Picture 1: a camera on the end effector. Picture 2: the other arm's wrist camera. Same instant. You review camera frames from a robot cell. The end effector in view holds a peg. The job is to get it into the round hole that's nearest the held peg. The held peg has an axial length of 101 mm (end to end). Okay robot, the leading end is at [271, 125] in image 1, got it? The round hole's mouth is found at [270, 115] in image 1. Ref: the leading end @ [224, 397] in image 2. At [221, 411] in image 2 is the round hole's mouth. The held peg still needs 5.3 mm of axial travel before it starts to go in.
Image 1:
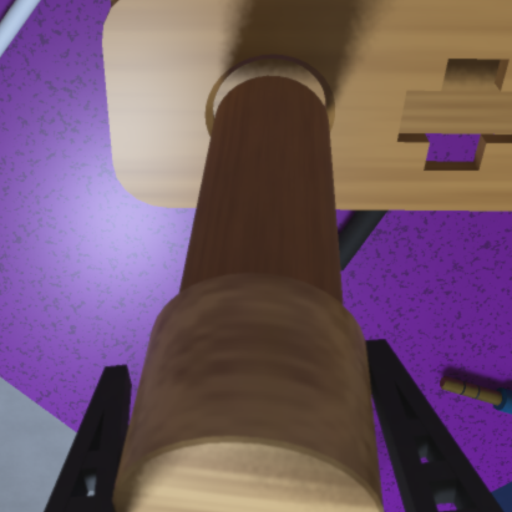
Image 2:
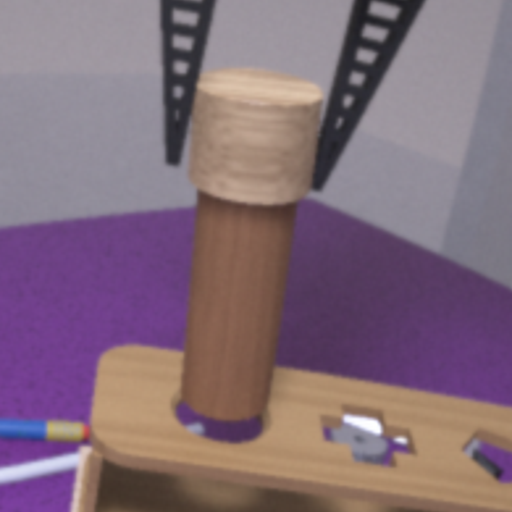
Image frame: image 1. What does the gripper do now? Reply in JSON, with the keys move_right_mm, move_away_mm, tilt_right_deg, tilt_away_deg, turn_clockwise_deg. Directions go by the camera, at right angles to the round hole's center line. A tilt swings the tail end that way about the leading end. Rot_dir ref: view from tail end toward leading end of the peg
{"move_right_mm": 0.0, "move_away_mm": 0.1, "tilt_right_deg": 6, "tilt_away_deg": 0, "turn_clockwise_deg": 0}
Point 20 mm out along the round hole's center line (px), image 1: [275, 157]
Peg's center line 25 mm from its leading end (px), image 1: [267, 182]
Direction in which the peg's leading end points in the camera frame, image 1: [0.09, -0.57, 0.81]
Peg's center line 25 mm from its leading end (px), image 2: [232, 329]
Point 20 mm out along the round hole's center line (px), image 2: [233, 358]
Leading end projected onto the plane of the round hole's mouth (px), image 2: [221, 411]
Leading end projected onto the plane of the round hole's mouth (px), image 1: [269, 115]
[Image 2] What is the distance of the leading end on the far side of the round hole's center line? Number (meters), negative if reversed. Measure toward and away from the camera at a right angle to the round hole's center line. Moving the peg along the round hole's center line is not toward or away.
0.000
